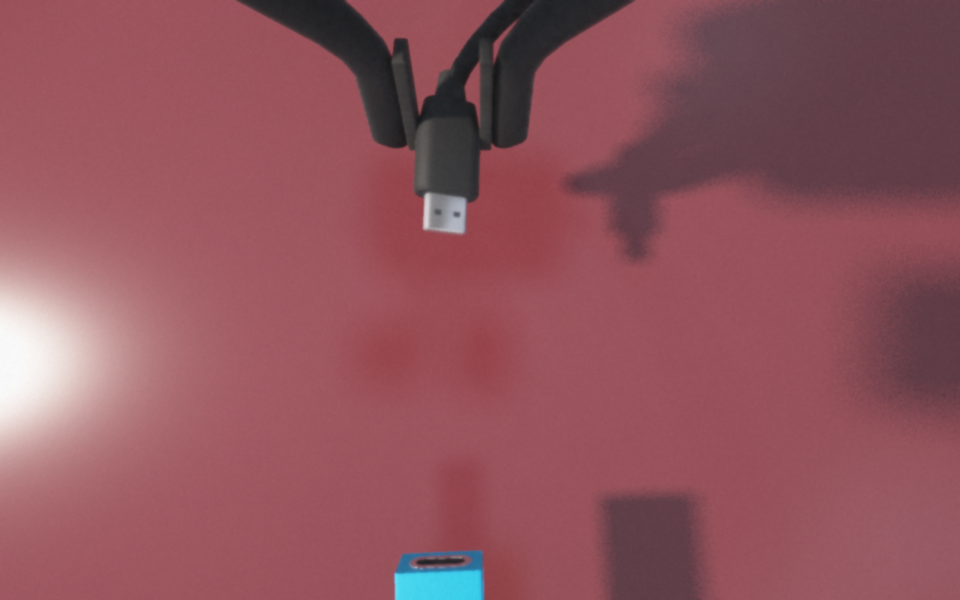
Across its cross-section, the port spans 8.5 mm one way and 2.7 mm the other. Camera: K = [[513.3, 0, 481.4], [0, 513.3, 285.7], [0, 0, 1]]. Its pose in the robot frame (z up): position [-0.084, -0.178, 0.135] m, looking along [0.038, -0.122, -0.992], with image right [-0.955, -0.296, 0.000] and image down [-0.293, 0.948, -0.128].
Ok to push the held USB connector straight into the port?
Not yet. Swing the held USB connector's tail end 4 degrees to the left, pivoting on its tip. Turn it 20 degrees clockwise, as seen from its tail end. Shift the held USB connector 2.5 mm to the left. Then guide it straight in.
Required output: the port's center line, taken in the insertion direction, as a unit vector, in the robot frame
[-0.33, 0.94, 0.00]
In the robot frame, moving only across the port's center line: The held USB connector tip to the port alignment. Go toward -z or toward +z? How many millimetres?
0.6 mm +z
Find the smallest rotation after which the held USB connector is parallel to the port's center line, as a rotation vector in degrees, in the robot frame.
[-1, 0, 4]
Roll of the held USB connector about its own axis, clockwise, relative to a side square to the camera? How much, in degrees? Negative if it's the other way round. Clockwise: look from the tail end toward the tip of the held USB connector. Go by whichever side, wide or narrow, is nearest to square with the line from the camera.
-15
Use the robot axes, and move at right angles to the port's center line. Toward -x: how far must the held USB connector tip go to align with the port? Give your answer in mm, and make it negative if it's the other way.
-2.3
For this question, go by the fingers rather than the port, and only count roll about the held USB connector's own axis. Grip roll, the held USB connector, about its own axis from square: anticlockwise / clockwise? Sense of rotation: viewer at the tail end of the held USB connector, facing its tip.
Anticlockwise
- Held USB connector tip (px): [444, 232]
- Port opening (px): [440, 561]
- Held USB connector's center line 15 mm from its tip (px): [447, 156]
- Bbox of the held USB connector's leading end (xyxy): [423, 228, 466, 235]
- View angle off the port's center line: 69 degrees
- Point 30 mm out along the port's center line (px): [435, 384]
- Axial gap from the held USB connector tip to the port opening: 58.0 mm
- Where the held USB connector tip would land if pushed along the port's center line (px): [455, 559]
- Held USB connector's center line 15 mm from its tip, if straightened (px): [442, 155]
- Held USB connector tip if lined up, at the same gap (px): [431, 232]
